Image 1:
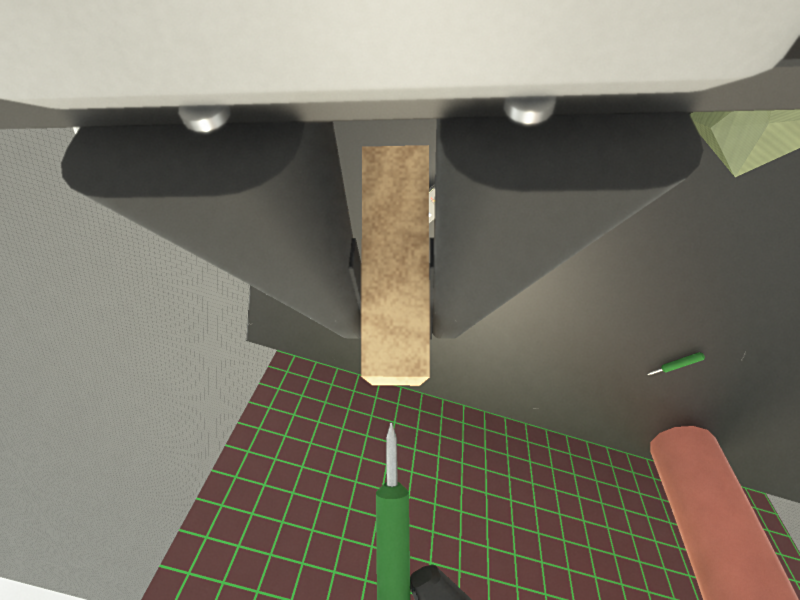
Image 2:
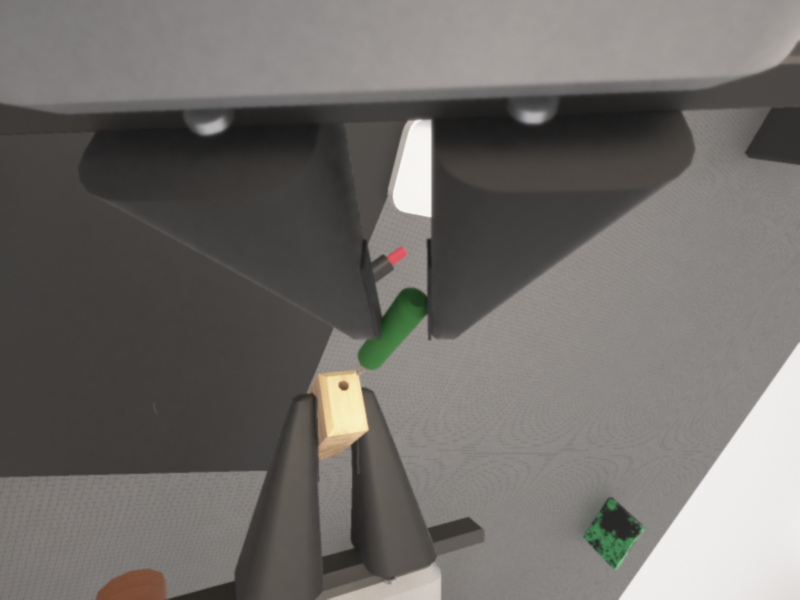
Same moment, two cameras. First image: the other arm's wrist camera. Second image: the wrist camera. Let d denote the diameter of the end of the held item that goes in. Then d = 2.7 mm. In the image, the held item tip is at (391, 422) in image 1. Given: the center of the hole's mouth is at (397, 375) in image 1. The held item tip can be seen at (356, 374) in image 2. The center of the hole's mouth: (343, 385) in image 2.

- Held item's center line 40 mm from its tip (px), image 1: (393, 586)
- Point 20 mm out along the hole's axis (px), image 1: (397, 455)
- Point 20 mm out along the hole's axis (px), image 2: (358, 365)
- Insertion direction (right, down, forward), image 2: [-0.34, 0.48, 0.81]
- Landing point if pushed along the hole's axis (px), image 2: (347, 385)
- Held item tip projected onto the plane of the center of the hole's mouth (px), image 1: (391, 375)
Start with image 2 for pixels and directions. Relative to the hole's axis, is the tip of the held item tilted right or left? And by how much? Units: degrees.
Right, 1°
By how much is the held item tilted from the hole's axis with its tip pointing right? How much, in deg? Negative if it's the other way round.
1
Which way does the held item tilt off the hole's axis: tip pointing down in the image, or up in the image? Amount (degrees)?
Up, 1°
